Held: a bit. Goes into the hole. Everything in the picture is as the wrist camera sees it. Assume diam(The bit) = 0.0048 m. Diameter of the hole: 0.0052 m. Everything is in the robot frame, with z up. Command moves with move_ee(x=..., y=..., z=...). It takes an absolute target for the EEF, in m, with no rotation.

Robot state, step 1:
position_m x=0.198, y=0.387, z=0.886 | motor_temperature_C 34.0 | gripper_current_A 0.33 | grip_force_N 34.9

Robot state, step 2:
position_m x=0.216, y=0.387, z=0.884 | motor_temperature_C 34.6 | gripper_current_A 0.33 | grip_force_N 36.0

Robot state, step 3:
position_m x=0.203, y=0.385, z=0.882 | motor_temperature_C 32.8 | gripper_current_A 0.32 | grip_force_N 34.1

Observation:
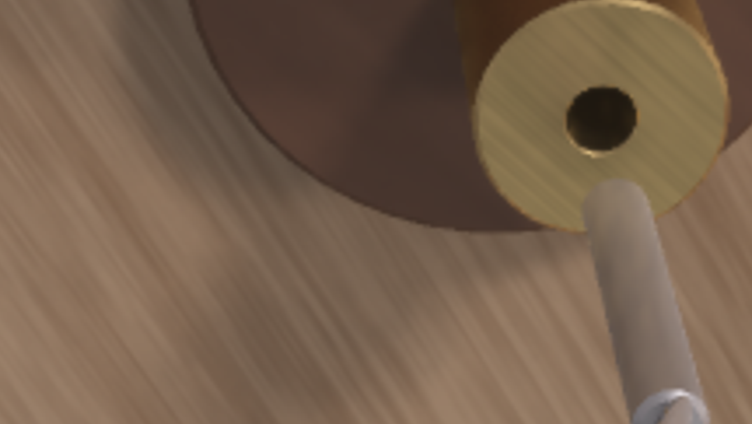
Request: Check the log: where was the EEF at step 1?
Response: x=0.198, y=0.387, z=0.886
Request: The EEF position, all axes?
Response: x=0.203, y=0.385, z=0.882
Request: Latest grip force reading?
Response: 34.1 N
